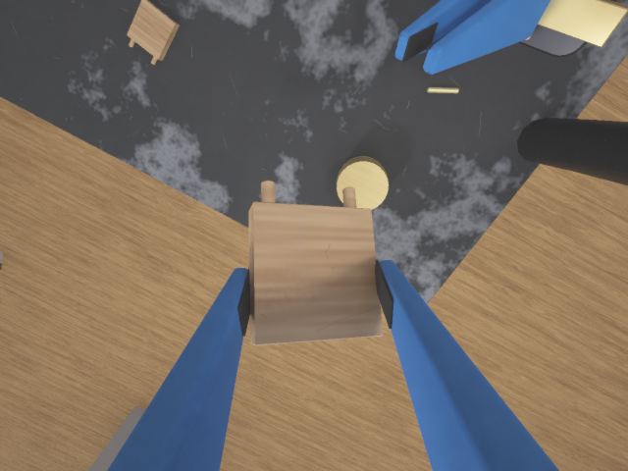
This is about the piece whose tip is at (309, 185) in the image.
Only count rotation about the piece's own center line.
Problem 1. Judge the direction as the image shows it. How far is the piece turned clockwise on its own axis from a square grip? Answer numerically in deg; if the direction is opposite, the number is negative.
+20
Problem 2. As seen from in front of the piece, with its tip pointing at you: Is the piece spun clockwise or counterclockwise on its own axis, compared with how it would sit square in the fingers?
counterclockwise
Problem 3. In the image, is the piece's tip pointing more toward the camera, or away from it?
away
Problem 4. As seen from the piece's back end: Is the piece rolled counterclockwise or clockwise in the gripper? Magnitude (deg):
20° clockwise
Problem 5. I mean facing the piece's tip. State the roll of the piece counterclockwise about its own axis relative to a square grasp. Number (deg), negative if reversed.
+20
